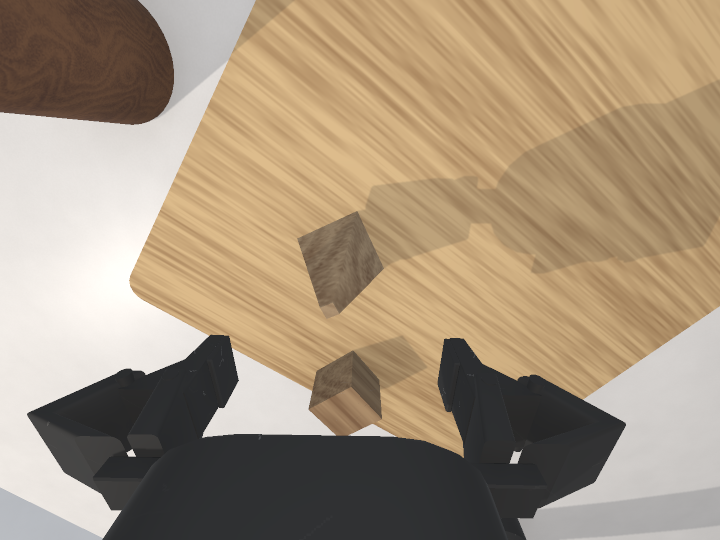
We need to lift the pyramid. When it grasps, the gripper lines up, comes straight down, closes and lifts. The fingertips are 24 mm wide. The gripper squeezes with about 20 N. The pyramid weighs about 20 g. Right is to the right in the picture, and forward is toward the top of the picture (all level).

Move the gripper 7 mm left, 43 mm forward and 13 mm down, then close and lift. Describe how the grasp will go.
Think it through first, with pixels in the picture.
Open fingertips: (211, 250) and (425, 253)
Their height above the table: 46 mm
Way in: clear.
The fingers overlap it by 9 mm from their tips.
They meet a corner or a slope.
That's too steep for friction to hold.
Answer: It slips out as the fingers close.
